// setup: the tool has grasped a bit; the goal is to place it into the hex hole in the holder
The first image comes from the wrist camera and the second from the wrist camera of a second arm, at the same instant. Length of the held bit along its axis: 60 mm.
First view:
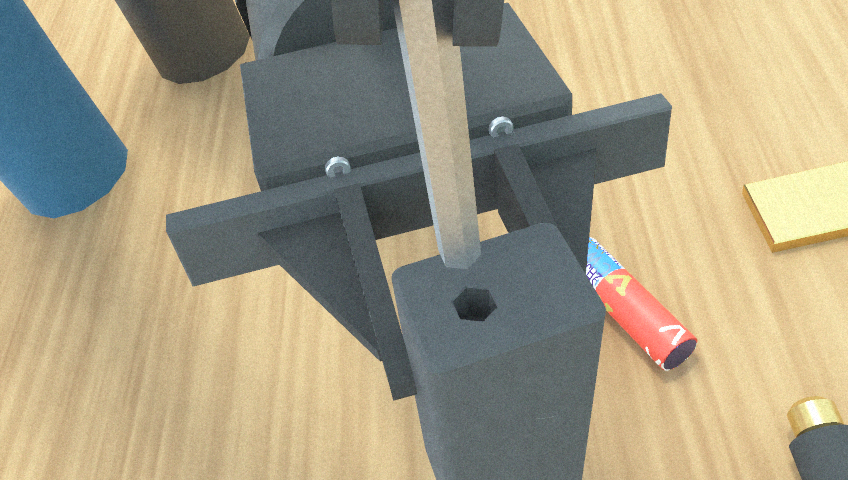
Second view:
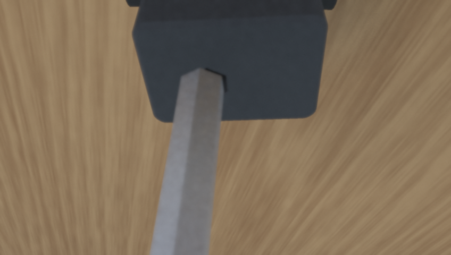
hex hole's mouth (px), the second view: [208, 85]

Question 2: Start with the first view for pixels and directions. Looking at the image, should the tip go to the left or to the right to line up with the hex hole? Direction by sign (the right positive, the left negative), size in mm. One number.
1.5

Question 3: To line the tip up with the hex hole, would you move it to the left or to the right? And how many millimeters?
1.5 mm right
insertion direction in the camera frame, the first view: [0.09, 0.65, 0.75]

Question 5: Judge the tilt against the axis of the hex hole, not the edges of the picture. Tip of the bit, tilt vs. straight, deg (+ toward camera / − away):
-7°

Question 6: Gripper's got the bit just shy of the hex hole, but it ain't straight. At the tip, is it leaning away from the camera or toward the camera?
Away
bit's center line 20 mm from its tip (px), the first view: [447, 164]
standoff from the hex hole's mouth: 5.3 mm

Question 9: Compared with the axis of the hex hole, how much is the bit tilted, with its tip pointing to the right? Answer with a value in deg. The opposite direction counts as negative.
2

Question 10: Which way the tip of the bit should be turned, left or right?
It should be turned to the left.
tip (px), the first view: [459, 253]
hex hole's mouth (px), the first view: [474, 303]
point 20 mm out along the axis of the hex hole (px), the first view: [467, 207]

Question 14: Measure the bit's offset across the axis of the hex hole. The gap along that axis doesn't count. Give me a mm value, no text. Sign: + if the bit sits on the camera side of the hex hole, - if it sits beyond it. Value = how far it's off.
-5.0
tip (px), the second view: [203, 82]
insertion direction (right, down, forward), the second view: [0.01, -0.74, 0.68]

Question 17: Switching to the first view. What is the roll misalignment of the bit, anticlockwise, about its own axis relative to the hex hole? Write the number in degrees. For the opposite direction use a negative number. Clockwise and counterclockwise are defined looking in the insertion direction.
1
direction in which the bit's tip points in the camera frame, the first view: [0.12, 0.56, 0.82]
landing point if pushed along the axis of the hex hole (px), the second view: [204, 57]
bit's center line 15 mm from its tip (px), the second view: [190, 180]
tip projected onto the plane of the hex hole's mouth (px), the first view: [461, 276]

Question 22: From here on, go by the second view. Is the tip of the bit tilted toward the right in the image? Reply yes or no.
yes

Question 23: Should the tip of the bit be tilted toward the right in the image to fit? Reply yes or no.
no
